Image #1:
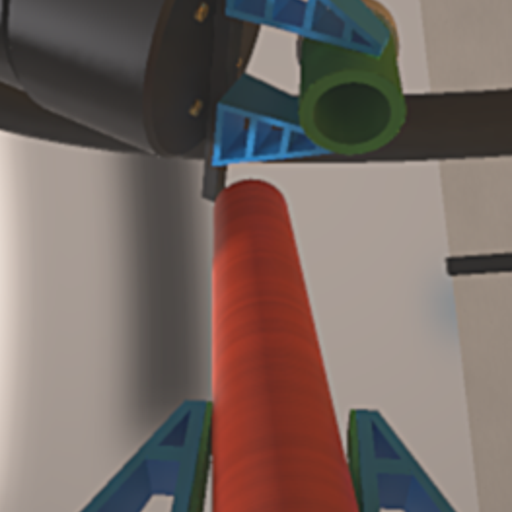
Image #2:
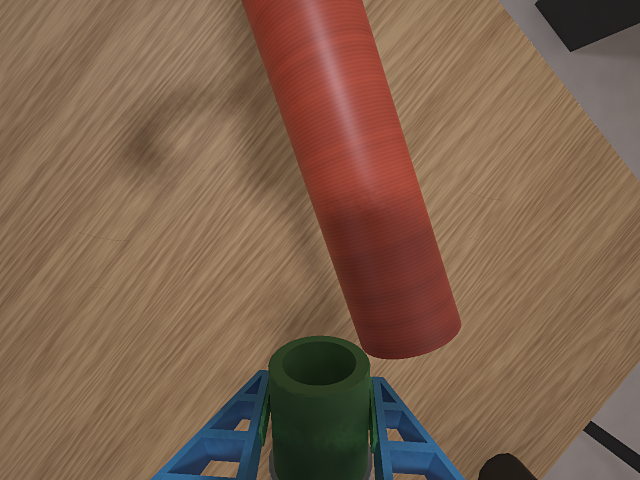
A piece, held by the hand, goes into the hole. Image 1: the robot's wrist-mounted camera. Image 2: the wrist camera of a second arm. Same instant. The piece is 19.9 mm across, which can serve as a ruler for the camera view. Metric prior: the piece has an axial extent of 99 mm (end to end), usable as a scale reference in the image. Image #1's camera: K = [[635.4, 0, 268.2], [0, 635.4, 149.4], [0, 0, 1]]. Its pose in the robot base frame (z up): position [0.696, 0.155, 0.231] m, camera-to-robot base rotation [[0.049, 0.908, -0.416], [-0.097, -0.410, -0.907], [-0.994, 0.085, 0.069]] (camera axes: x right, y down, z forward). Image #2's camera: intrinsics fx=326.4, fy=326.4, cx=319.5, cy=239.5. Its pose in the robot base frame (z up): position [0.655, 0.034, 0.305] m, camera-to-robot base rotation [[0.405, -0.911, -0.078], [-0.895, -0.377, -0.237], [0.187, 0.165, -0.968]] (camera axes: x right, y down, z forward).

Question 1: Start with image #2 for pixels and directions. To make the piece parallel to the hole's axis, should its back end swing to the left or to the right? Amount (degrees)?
right, 19 deg
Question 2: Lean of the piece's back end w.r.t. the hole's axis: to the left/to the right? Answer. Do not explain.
left
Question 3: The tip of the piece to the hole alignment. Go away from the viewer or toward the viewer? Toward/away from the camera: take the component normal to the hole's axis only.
away
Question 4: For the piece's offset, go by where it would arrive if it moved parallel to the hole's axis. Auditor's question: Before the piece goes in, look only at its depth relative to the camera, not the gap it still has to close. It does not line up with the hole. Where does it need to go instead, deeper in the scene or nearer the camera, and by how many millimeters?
Deeper in the scene, 22.6 mm
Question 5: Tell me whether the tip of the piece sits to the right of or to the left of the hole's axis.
right
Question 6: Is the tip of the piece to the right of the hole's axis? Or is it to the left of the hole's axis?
right
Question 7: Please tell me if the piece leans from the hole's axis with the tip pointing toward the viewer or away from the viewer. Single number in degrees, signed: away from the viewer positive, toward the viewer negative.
-4
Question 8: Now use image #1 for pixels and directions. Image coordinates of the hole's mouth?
(351, 114)
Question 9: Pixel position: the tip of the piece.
(250, 212)
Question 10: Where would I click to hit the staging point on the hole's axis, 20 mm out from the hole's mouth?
(354, 162)
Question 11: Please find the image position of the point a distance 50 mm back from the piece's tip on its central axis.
(264, 334)
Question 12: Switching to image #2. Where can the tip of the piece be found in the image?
(408, 330)
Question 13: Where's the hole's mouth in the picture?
(319, 361)
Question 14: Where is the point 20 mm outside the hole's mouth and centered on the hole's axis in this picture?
(318, 296)
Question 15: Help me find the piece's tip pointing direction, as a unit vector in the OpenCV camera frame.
[0.33, 0.94, 0.11]
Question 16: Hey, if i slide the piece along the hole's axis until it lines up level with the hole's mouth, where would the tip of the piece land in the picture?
(403, 428)
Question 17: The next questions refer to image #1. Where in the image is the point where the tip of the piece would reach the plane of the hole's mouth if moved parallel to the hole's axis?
(257, 155)
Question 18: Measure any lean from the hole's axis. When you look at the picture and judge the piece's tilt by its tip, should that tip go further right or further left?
The tip should go further right.
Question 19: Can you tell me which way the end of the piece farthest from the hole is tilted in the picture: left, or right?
Right
